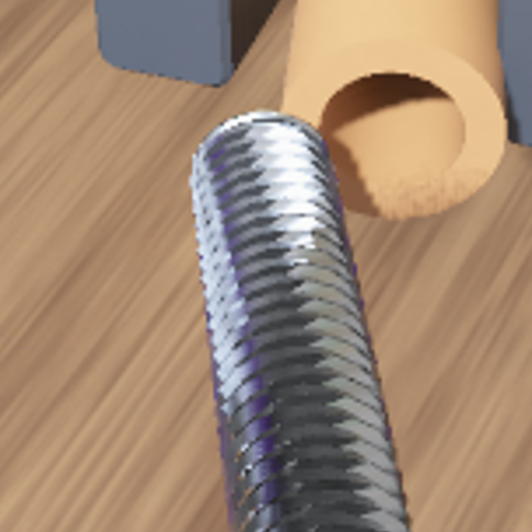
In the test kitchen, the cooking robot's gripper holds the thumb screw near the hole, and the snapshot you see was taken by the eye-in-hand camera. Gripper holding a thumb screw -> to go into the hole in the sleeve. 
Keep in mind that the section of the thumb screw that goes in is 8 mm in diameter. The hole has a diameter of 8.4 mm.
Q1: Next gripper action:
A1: Swing the thumb screw's back end 11.2 degrees to the left and 2.6 degrees further from the camera, pivoting on its tip. Move the thumb screw 7 mm to the right. Then push it straight in.
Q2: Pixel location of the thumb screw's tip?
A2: (260, 164)
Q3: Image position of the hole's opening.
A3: (392, 131)
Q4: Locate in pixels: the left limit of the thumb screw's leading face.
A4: (191, 165)
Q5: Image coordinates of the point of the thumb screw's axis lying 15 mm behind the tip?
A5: (291, 350)
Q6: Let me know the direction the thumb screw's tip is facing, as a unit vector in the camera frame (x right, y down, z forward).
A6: [-0.16, -0.53, 0.84]
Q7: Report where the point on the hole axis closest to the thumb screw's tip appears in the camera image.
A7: (389, 172)
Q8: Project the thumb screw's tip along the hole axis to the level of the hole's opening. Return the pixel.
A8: (267, 124)
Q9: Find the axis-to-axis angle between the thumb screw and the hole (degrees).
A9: 11.5
